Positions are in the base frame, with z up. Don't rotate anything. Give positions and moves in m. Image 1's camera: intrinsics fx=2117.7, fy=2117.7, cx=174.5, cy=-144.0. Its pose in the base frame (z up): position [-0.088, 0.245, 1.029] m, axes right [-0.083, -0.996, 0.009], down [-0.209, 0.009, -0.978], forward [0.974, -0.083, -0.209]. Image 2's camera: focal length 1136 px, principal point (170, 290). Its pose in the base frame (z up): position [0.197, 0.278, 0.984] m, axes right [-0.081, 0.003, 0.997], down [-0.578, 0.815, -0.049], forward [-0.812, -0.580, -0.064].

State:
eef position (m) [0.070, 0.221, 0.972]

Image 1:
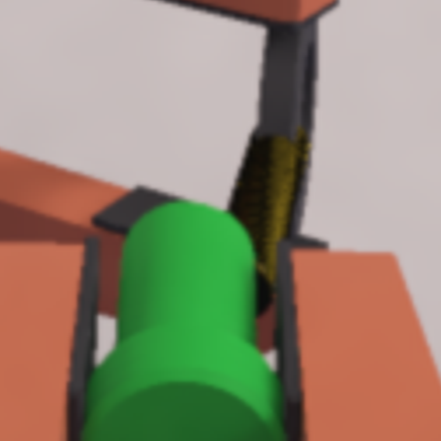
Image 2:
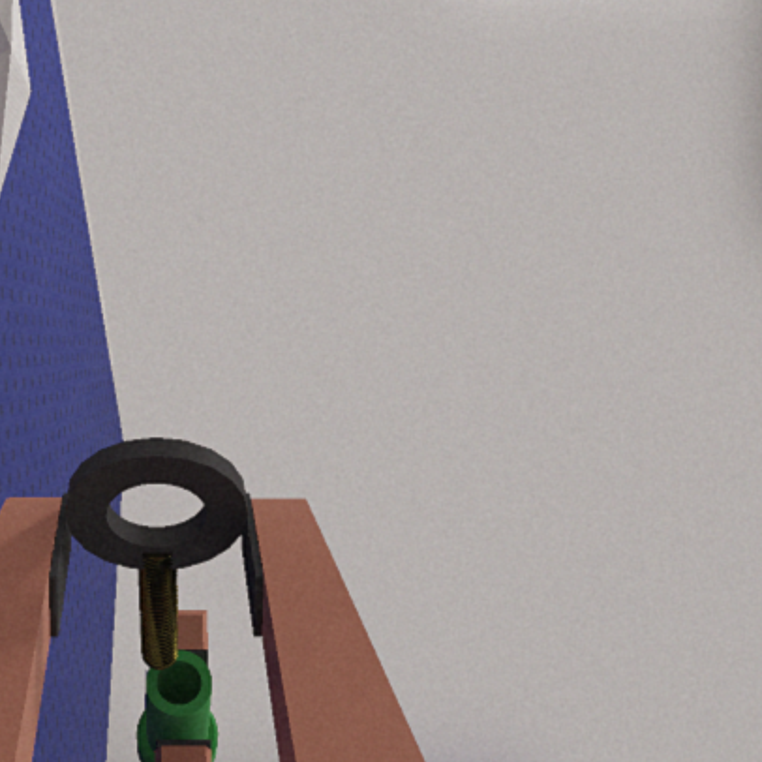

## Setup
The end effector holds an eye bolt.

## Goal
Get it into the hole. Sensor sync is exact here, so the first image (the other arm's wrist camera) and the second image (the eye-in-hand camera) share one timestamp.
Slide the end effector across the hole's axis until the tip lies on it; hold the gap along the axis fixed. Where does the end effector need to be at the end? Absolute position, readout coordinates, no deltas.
[0.070, 0.224, 0.975]
